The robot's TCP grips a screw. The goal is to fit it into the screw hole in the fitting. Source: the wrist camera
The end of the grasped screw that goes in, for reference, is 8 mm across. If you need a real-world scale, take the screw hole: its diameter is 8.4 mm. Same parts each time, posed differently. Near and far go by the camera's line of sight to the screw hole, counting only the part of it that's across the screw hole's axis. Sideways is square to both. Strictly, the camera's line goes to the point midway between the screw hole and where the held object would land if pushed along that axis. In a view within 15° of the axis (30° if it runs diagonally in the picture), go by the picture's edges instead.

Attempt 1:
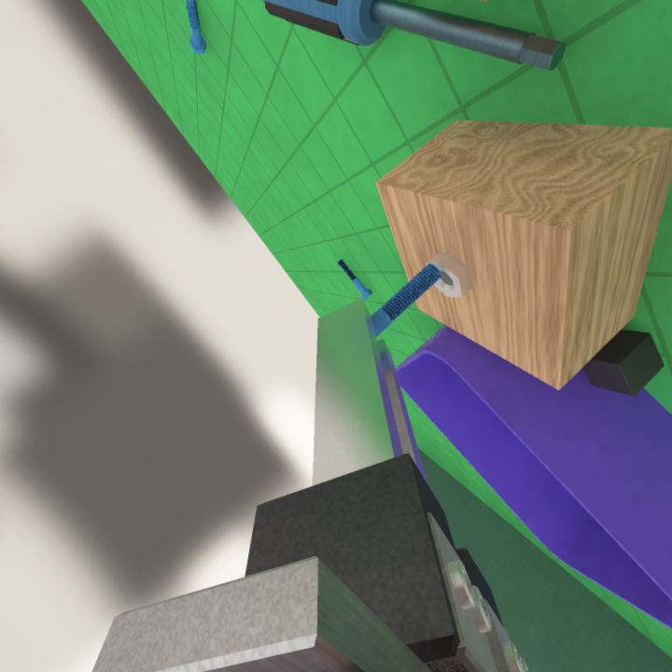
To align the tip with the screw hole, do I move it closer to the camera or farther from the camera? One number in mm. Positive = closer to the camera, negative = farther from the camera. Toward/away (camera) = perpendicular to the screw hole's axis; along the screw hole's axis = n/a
-6.3
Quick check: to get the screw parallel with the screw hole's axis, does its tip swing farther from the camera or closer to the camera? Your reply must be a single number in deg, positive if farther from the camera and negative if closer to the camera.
7
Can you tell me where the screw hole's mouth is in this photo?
[443, 280]
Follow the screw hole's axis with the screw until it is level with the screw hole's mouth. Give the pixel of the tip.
[440, 265]

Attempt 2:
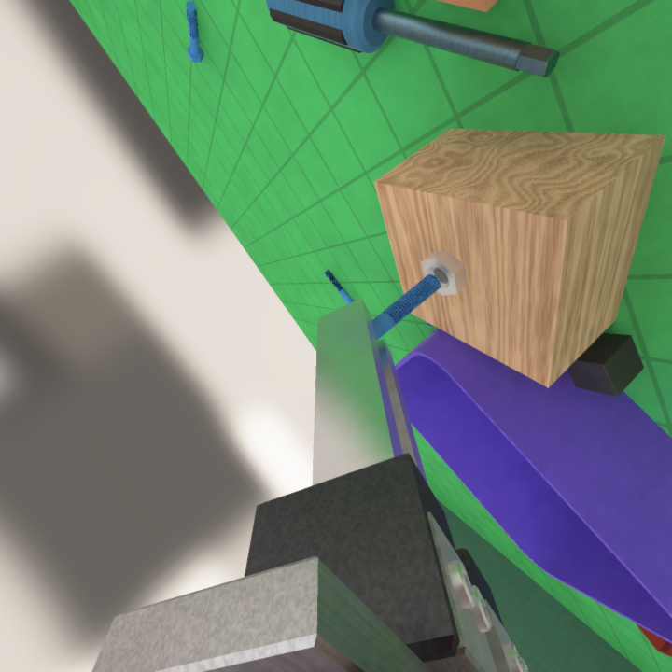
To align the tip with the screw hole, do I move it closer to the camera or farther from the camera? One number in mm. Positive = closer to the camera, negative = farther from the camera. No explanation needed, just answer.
0.0
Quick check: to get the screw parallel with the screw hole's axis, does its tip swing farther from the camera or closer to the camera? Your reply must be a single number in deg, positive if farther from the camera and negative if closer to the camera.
0
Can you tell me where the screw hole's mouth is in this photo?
[438, 277]
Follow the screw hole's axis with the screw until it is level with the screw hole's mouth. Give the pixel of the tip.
[438, 277]

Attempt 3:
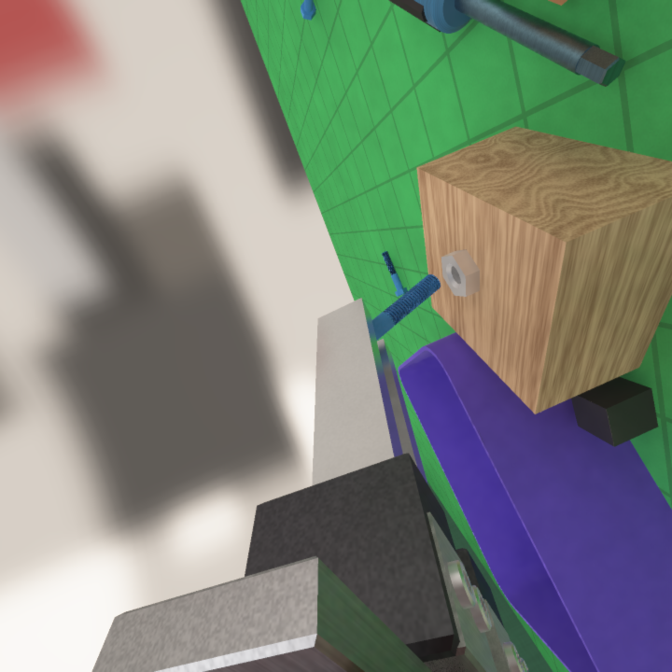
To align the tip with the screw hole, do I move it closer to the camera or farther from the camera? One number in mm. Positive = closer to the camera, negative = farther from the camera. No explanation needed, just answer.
1.0
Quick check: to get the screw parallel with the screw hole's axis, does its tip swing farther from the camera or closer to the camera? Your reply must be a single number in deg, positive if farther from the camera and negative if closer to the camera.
-11
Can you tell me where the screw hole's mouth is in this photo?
[453, 276]
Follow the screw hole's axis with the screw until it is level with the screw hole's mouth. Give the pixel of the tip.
[451, 273]

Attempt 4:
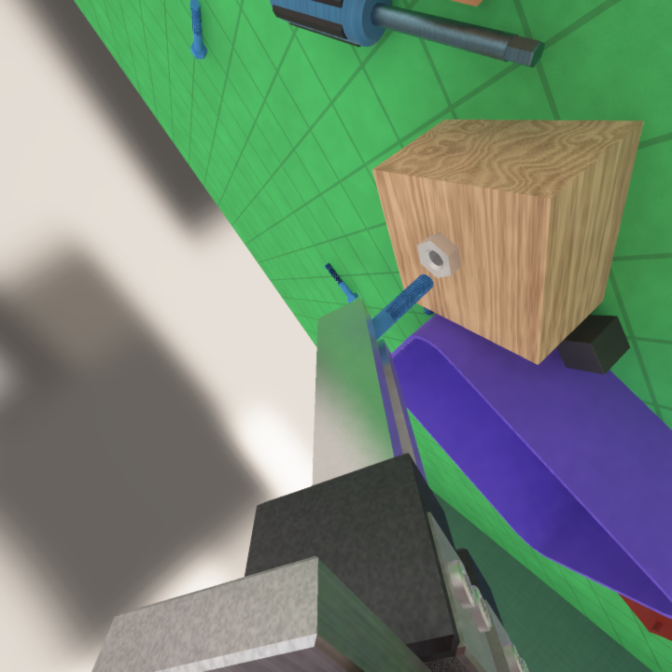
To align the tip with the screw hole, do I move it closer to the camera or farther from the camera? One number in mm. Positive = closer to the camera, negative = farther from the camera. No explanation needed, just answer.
-1.0
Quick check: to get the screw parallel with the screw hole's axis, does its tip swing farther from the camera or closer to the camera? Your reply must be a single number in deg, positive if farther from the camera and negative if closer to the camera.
-7
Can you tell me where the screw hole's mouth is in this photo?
[433, 260]
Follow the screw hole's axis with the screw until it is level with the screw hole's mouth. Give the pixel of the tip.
[442, 268]

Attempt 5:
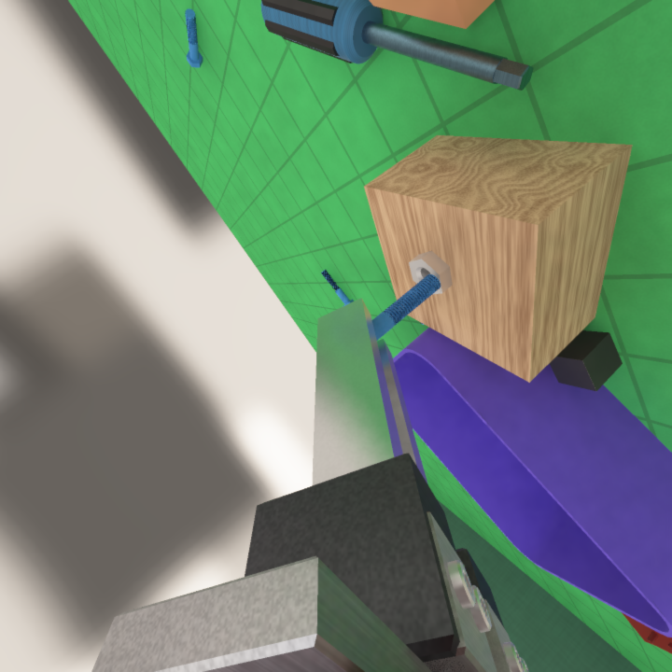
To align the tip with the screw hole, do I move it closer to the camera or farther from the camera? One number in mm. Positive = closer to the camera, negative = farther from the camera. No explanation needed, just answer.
-8.0
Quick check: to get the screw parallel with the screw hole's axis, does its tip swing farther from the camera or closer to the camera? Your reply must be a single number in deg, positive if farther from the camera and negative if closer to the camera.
0
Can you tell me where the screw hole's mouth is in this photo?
[425, 277]
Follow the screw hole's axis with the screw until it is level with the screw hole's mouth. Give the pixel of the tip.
[438, 277]

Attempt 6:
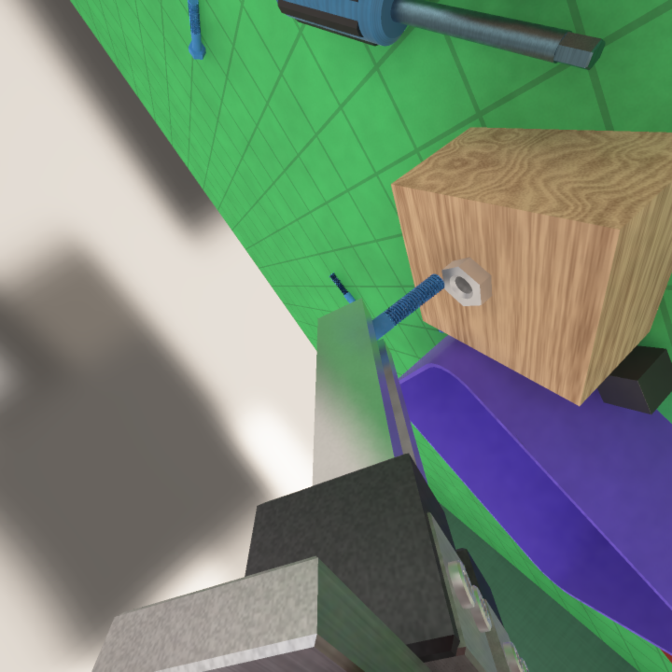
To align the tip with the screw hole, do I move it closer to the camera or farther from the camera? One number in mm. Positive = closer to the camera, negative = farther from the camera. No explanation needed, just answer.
6.0
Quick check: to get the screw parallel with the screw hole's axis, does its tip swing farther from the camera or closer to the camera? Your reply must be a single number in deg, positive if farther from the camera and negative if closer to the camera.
5
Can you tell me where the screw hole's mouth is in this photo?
[461, 287]
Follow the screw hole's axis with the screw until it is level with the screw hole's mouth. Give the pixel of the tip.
[441, 278]

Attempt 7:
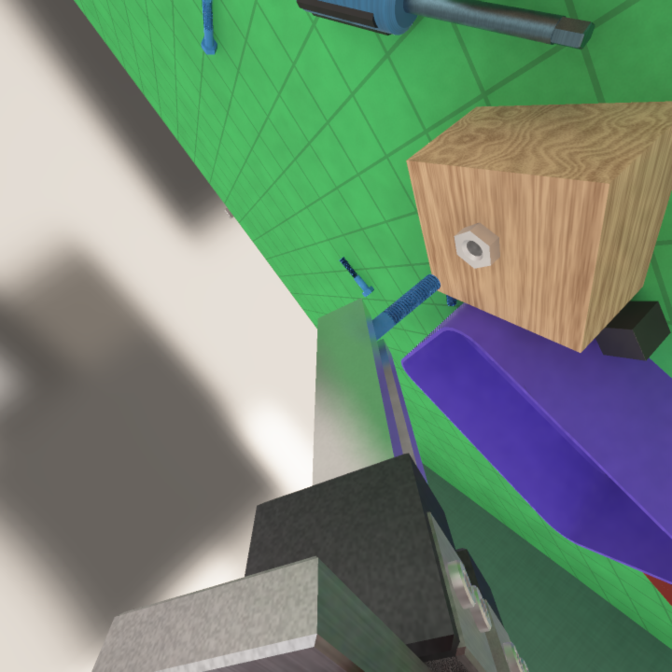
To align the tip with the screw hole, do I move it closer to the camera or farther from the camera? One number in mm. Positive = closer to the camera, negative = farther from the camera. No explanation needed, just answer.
-2.0
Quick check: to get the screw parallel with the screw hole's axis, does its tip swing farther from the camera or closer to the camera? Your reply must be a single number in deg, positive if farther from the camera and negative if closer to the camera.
-1
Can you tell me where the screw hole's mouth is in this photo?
[472, 250]
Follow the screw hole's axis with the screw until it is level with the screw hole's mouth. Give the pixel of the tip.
[472, 247]

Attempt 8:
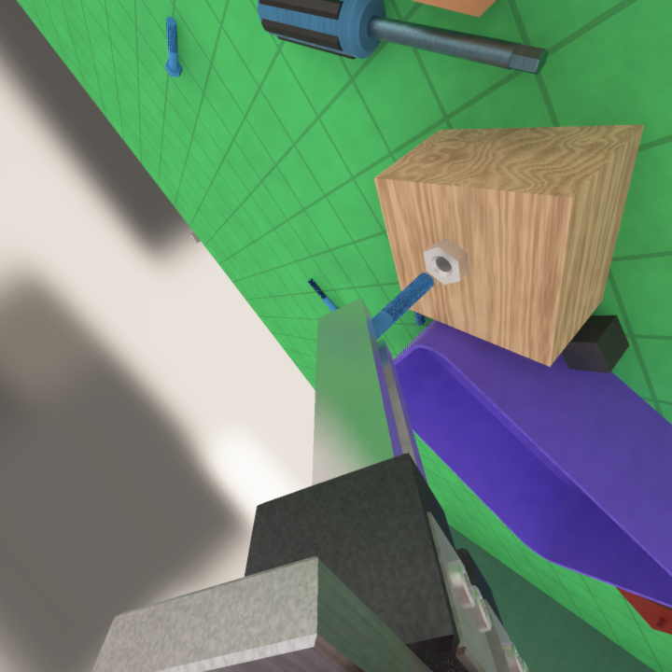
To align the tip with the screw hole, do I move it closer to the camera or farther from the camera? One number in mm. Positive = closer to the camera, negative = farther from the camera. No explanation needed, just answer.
0.0
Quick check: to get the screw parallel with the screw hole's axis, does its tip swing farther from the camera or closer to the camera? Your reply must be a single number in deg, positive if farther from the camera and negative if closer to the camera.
0
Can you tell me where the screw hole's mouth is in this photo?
[441, 266]
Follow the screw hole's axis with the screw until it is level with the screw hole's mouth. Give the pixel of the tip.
[441, 266]
